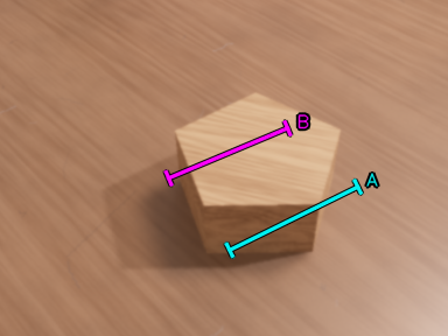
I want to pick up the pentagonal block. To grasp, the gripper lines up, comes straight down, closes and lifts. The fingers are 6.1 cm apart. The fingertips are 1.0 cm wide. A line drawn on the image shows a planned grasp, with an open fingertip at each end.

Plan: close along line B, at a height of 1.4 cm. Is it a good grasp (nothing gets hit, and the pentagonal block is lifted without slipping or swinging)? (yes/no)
yes
